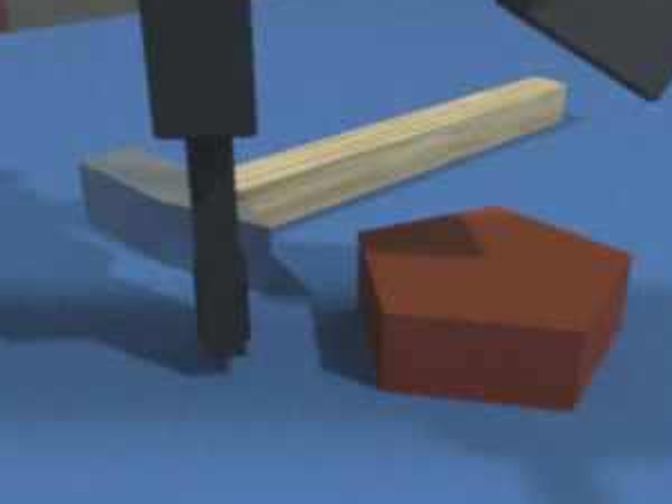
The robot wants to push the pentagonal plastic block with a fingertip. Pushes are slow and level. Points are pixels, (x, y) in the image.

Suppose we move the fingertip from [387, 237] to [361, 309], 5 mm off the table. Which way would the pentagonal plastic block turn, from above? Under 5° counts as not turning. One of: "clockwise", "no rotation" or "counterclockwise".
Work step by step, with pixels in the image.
In the image, it goes mostly down.
The center of mass is at [486, 299]. Projected to the push's height, it's at [484, 320].
The push's line passes left of the center of mass.
Pushing down, left of the center of mass, turns it counterclockwise.
Answer: counterclockwise
